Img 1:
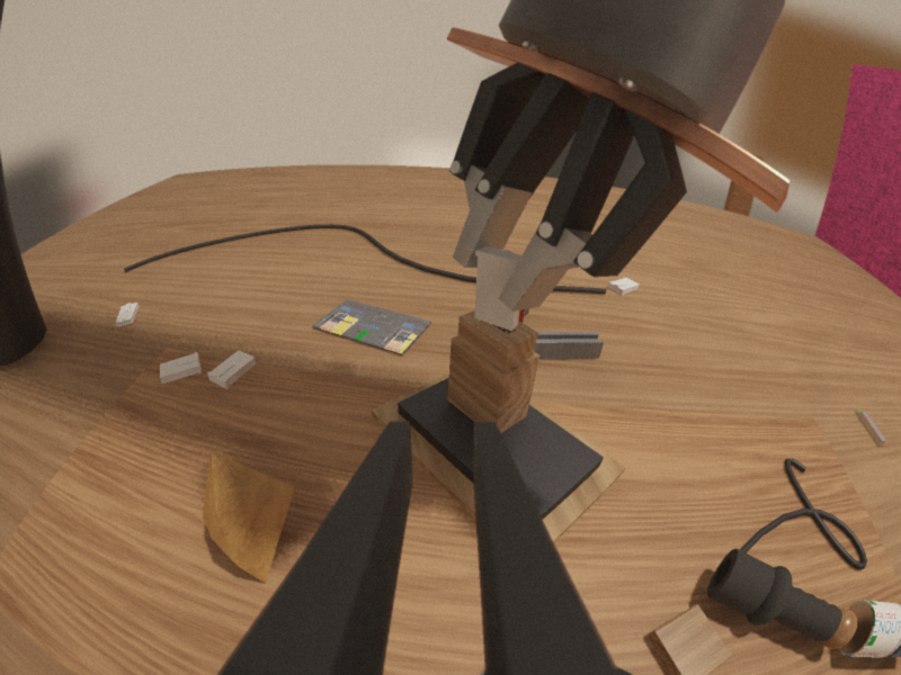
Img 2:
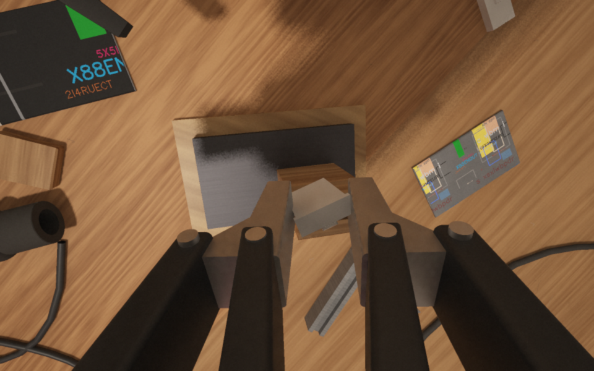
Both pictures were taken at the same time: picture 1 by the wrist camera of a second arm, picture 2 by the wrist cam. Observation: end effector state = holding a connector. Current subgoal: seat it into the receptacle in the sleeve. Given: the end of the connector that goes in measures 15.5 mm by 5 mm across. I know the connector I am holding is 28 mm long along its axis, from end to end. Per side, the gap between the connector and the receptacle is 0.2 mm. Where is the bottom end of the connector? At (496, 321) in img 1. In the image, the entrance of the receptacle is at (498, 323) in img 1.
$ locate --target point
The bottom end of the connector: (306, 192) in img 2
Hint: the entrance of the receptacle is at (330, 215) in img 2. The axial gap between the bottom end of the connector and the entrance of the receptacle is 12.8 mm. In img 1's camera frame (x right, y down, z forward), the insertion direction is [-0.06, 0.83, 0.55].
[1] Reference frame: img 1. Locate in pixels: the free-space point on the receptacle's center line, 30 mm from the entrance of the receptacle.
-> (506, 259)
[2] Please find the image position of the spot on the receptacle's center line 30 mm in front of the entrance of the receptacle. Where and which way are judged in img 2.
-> (355, 248)
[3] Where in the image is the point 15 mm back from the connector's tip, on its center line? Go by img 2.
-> (315, 203)
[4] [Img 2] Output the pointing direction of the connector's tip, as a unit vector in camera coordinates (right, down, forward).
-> [-0.17, -0.21, 0.96]
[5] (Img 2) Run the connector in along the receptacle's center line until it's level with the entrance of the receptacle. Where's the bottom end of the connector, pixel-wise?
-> (300, 183)
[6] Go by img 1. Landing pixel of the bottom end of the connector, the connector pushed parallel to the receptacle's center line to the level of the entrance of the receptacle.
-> (492, 349)
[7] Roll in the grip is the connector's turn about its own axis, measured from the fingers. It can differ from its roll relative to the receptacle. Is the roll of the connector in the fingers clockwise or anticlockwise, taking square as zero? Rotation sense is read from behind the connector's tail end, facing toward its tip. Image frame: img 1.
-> anticlockwise
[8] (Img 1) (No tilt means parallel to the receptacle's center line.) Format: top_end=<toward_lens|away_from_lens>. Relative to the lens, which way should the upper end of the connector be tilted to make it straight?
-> top_end=away_from_lens
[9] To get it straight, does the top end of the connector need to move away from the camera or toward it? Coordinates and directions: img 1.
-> Away
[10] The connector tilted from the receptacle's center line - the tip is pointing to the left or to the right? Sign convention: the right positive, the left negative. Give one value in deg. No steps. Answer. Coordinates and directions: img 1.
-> 2
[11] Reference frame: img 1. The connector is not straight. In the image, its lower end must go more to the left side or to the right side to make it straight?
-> left
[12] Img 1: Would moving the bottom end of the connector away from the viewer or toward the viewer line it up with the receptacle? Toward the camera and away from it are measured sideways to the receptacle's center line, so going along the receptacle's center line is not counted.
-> away
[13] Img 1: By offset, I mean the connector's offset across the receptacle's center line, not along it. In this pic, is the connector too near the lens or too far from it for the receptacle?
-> Too near
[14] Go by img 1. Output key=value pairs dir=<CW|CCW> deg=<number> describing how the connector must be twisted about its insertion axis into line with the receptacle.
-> dir=CW deg=18
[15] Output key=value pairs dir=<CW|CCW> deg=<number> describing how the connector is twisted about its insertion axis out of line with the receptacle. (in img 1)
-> dir=CCW deg=18
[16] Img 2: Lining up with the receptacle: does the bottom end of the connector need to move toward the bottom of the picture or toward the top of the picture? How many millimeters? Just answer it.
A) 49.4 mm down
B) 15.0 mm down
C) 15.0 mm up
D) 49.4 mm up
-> B
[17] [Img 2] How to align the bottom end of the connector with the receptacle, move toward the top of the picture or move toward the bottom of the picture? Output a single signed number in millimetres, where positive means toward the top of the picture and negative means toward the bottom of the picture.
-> -15.0
